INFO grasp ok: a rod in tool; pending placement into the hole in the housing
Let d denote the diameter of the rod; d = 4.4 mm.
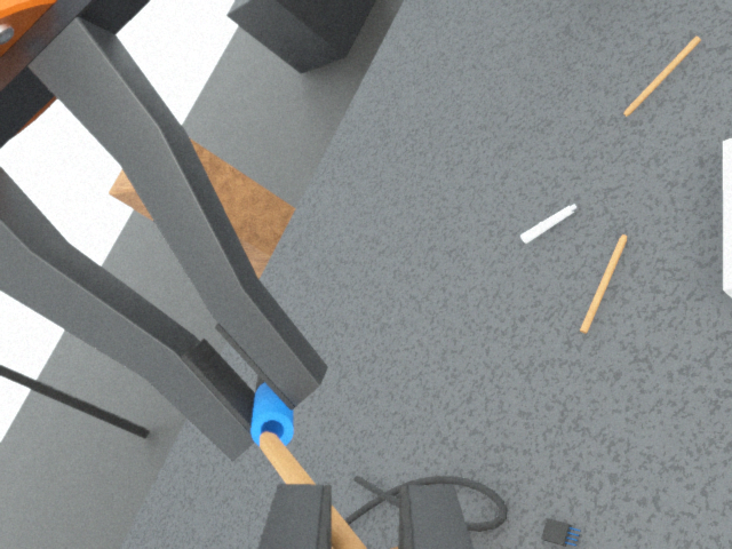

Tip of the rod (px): [265, 437]
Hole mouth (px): [272, 431]
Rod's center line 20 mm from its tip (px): [295, 477]
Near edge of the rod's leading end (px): [265, 431]
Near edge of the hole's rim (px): [273, 420]
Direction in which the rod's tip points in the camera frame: [-0.41, -0.21, 0.89]
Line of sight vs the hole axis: 27 deg
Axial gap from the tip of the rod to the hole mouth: 3.2 mm
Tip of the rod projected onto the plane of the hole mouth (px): [266, 431]
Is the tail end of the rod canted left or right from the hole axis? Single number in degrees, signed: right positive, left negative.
19
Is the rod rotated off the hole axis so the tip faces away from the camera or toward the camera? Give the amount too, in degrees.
5 deg away
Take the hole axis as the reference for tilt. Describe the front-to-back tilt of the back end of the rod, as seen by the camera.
Leaning toward the camera
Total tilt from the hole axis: 20 deg
